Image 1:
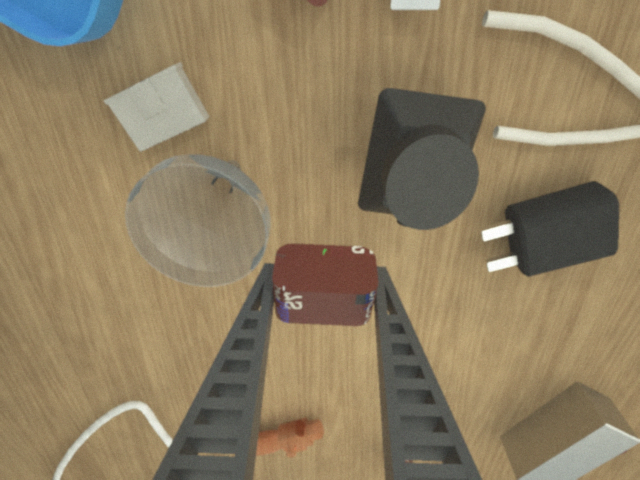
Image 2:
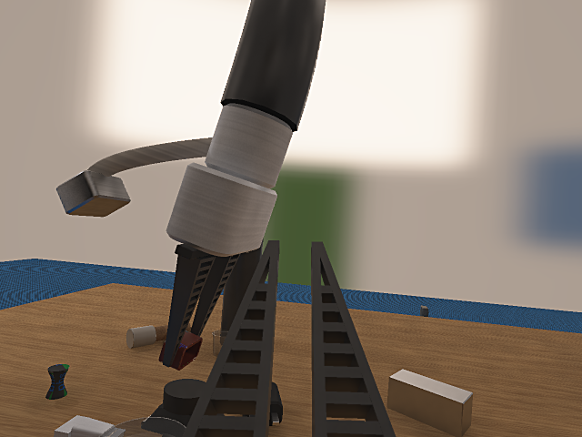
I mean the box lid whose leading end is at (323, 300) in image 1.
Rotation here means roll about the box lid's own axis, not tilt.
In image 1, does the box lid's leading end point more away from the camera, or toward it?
Away

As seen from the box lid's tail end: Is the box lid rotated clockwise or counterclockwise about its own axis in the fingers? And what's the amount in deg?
0 degrees
